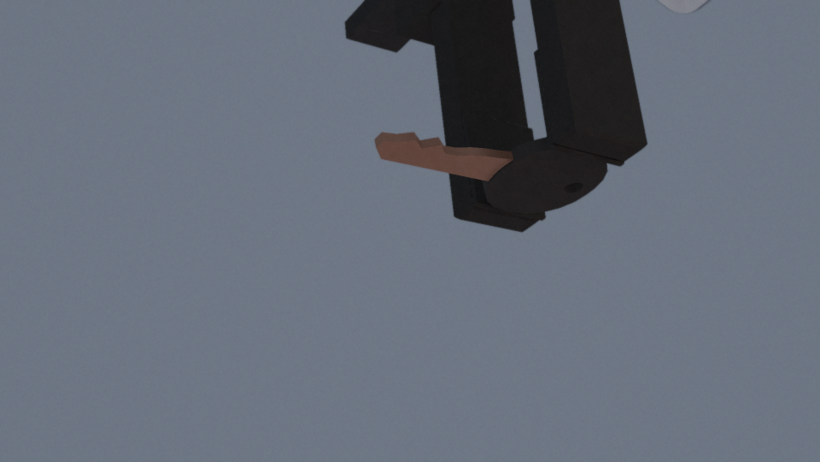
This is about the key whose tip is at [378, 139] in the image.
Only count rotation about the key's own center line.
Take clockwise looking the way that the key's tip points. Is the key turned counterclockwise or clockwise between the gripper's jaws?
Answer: Clockwise
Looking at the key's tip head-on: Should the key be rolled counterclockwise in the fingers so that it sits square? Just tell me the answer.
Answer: No
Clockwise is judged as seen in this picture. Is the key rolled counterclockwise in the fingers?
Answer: Yes
